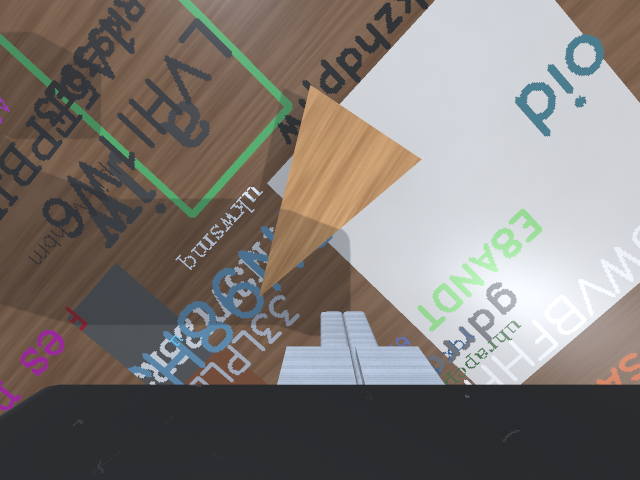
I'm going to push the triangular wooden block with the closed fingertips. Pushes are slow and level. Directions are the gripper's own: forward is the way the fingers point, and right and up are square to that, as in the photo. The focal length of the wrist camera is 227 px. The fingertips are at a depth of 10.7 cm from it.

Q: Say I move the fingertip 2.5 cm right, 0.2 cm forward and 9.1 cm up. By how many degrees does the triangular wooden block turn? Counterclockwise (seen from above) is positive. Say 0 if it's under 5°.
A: 26
